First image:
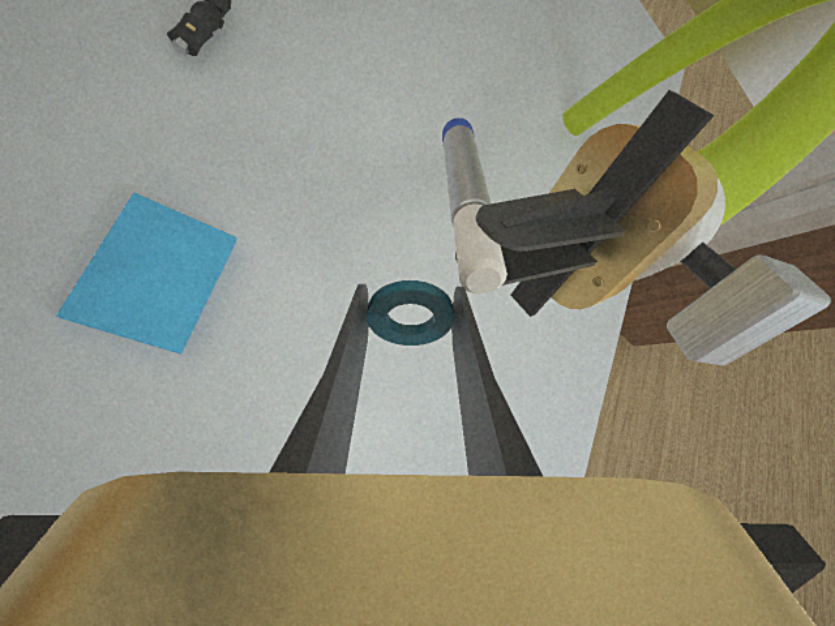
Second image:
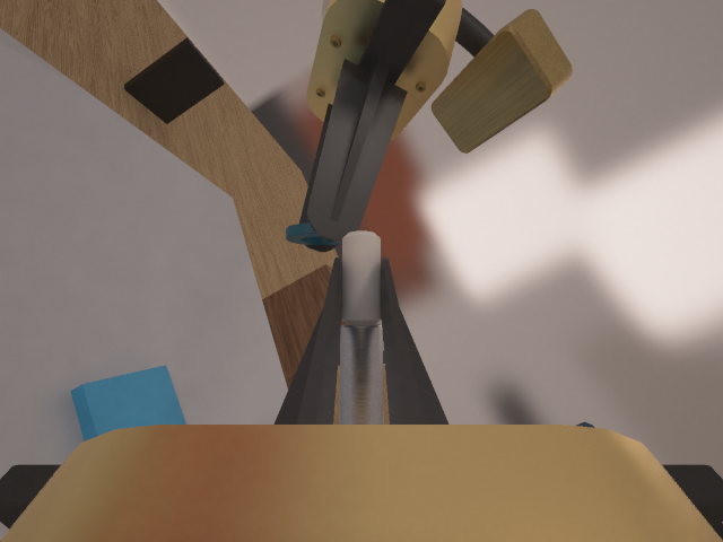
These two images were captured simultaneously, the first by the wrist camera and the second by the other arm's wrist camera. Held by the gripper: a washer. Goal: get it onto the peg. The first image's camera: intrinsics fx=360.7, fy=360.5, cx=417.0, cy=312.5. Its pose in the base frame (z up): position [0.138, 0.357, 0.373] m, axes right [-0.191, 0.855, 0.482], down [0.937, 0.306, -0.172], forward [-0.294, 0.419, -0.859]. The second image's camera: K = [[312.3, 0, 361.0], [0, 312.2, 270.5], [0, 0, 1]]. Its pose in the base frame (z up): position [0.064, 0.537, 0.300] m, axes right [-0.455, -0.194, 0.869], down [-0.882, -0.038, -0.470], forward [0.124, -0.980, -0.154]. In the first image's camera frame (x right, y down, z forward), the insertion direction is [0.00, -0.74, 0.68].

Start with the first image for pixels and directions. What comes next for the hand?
Shift the washer 24.0 mm to the right and 9.4 mm nearer to the camera. Then guide it straight on.
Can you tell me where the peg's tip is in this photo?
(483, 281)
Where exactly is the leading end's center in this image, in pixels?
(410, 310)
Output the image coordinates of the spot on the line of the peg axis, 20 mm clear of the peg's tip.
(492, 330)
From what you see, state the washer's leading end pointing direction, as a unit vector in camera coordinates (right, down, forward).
[0.00, -0.76, 0.65]
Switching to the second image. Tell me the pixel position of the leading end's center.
(318, 239)
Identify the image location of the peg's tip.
(361, 234)
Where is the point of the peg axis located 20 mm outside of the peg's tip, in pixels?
(361, 184)
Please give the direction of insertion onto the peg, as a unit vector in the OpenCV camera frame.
[0.00, 0.99, -0.10]
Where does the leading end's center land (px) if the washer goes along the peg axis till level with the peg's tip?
(318, 242)
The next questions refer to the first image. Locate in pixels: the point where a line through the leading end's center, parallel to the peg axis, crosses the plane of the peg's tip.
(410, 307)
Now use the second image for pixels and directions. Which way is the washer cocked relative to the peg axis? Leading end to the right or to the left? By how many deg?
Right, 2 degrees
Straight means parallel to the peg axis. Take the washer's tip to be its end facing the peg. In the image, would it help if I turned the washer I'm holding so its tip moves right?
No
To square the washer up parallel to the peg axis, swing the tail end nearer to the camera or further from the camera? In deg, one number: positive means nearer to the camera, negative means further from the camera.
-1
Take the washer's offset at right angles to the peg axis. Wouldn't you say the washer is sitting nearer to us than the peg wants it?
No
